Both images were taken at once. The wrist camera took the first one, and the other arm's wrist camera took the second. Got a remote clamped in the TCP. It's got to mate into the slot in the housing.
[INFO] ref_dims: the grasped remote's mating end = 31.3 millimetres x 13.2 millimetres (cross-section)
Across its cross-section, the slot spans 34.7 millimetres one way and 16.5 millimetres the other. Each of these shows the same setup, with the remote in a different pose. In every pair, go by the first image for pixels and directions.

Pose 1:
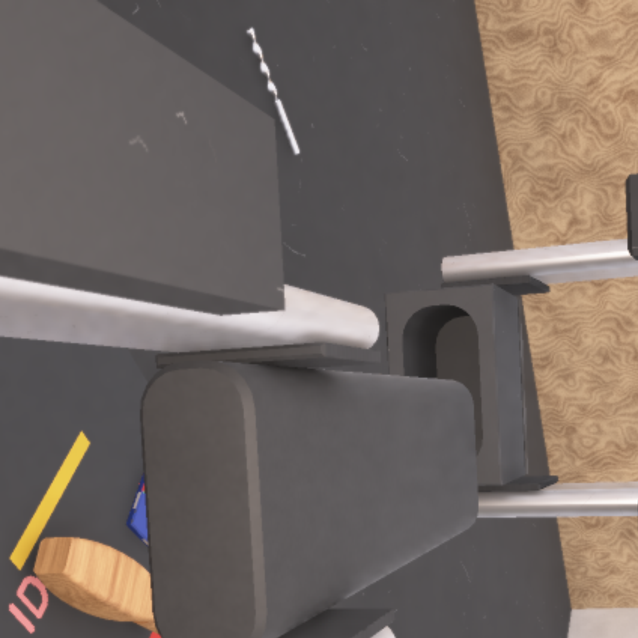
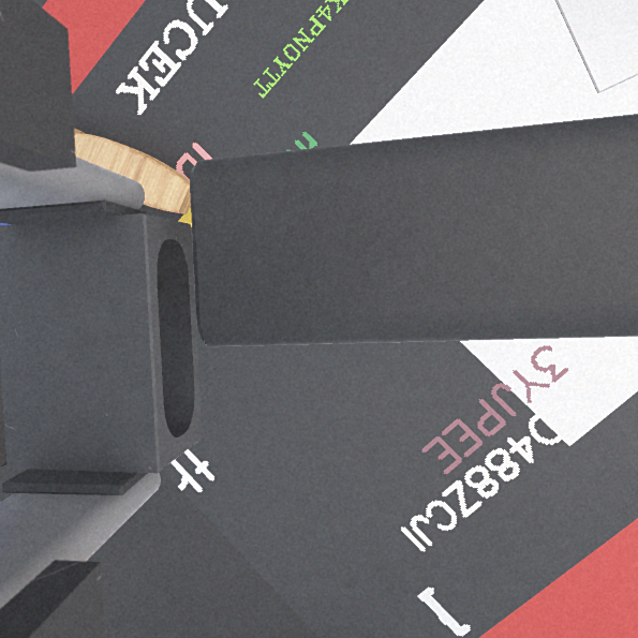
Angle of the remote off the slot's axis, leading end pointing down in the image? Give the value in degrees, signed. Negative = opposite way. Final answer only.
0

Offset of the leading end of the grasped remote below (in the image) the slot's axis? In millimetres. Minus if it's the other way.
14.1

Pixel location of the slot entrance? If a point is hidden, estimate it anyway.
x=442, y=387

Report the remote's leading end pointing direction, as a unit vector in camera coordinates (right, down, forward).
[0.25, -0.05, 0.97]

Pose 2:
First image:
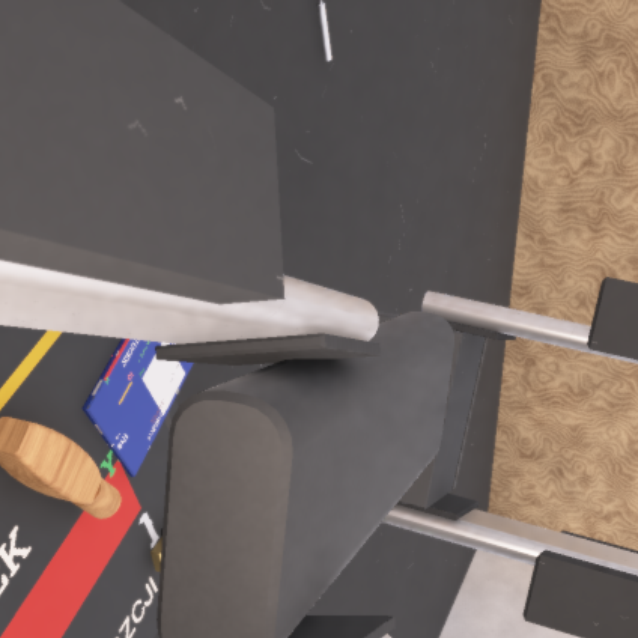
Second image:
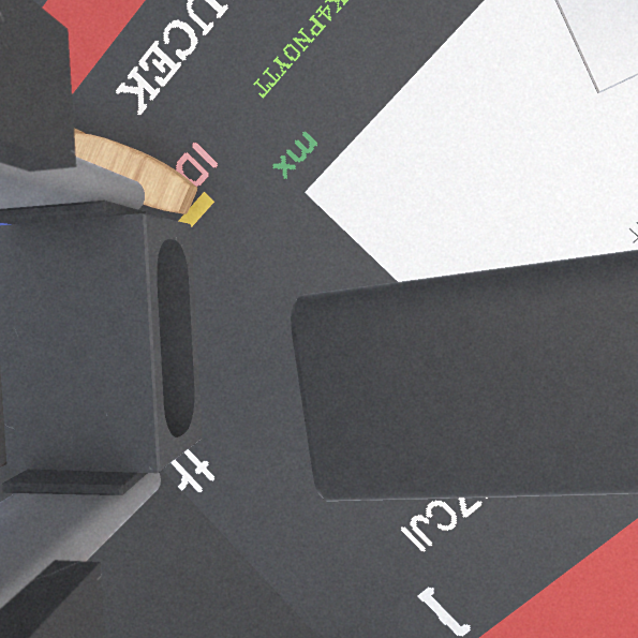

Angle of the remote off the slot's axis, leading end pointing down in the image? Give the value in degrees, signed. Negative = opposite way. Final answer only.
-6

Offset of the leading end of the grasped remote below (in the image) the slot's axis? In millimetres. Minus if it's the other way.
-6.6

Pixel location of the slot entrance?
x=395, y=410

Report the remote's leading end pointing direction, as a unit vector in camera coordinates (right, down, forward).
[0.17, -0.22, 0.96]

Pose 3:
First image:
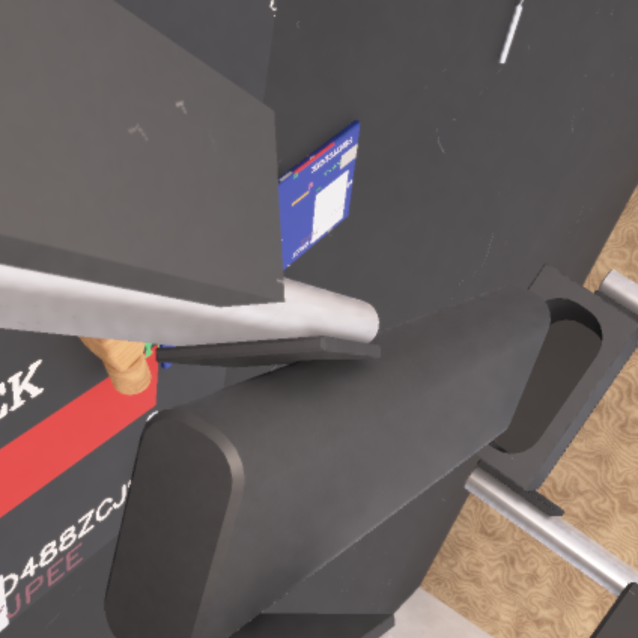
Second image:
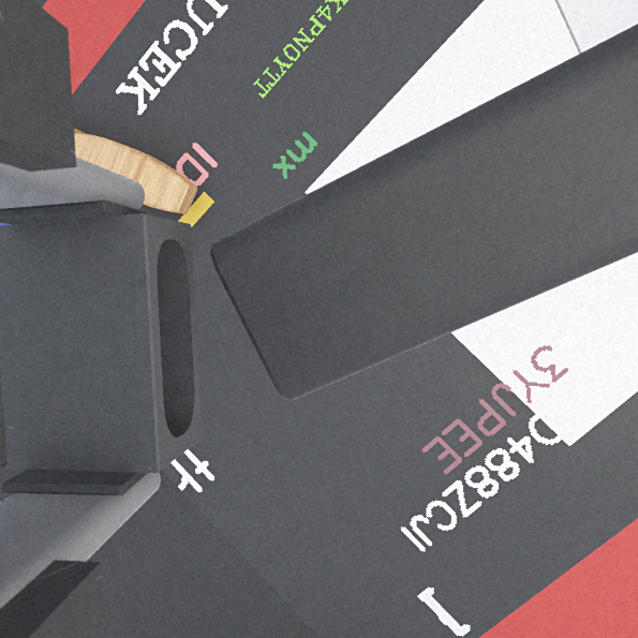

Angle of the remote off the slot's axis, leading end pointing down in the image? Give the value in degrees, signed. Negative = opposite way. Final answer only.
-18

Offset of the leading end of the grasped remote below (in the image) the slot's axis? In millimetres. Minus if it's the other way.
-1.5

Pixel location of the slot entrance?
x=535, y=375

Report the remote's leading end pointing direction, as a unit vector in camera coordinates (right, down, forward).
[0.40, -0.28, 0.87]

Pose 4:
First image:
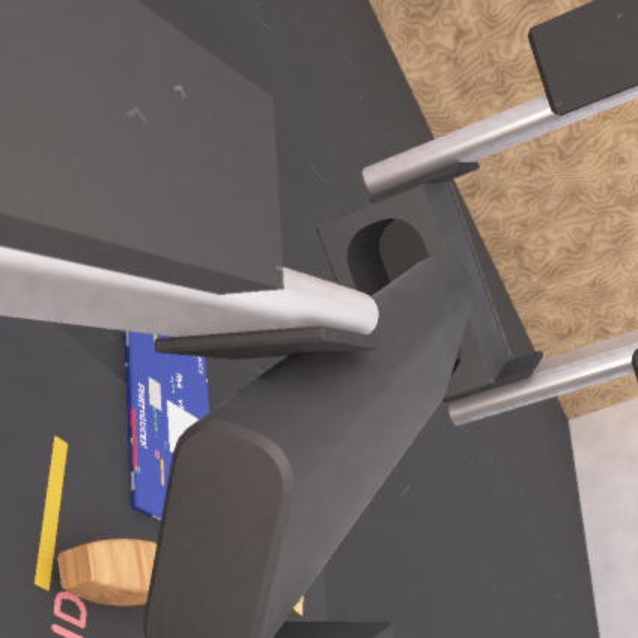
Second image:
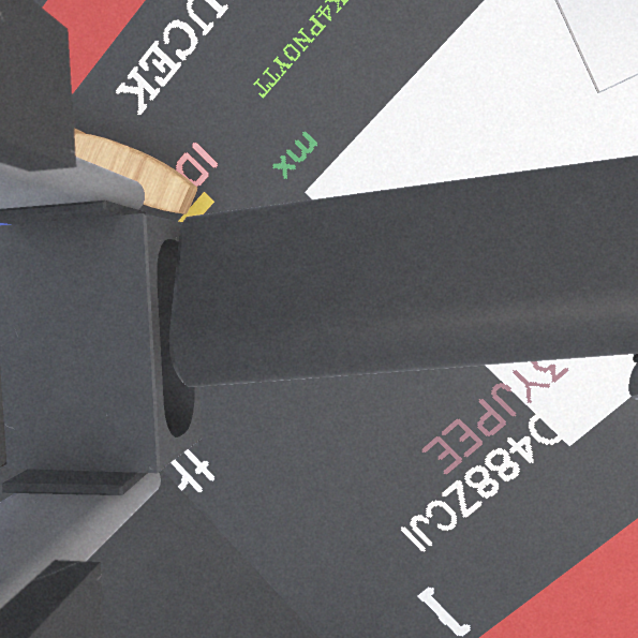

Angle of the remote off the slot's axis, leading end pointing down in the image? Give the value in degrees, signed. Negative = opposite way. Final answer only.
-4

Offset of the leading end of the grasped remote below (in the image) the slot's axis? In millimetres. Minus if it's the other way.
5.2

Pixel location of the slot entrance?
x=404, y=305

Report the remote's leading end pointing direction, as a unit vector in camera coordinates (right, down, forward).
[0.21, -0.35, 0.91]
